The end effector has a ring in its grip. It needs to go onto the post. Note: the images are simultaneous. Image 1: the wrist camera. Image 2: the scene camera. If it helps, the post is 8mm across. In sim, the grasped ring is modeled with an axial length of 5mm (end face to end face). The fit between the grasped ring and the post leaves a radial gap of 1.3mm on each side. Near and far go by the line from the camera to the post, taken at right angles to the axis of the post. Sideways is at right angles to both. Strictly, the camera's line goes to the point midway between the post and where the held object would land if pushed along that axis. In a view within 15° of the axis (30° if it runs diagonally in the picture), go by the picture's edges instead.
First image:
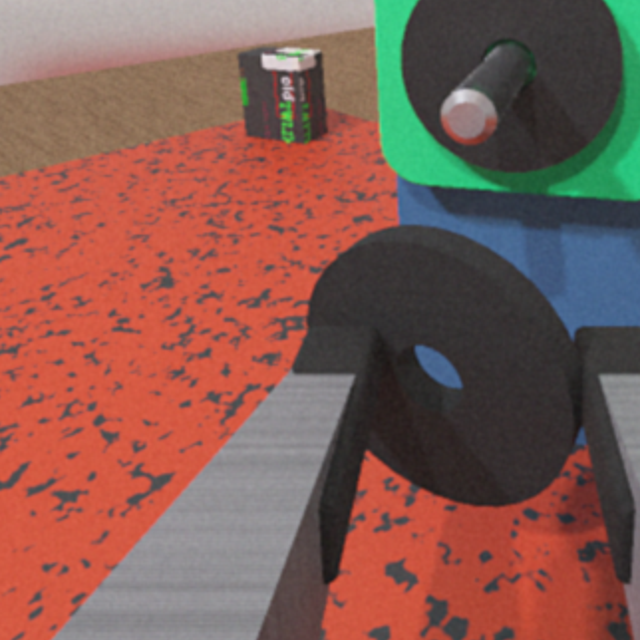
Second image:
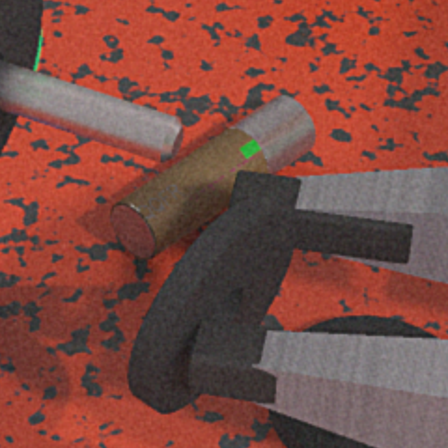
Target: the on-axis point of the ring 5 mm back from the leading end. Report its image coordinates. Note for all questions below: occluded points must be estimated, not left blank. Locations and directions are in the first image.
(428, 378)
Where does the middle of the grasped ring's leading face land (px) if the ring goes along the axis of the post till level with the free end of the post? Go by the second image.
(163, 285)
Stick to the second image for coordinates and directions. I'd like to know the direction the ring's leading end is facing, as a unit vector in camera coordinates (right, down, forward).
[-0.75, -0.53, 0.39]
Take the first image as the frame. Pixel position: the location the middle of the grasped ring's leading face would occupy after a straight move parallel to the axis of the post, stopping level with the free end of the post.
(458, 328)
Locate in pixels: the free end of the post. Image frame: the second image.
(177, 142)
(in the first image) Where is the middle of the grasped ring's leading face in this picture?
(446, 356)
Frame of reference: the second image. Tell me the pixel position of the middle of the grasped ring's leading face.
(200, 298)
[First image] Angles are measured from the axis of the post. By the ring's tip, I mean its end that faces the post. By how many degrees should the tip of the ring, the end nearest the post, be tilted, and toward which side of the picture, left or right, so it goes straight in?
11° to the left
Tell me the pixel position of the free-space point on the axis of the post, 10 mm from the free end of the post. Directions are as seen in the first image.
(448, 142)
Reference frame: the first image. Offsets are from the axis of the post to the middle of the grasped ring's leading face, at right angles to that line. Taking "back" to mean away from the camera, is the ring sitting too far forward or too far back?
too far back
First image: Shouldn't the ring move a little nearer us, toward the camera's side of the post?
Yes
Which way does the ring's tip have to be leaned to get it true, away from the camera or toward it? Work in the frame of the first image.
Away
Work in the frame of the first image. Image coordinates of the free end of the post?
(466, 120)
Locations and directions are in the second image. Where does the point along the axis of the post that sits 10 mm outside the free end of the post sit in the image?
(234, 161)
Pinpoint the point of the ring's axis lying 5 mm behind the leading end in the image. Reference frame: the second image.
(223, 313)
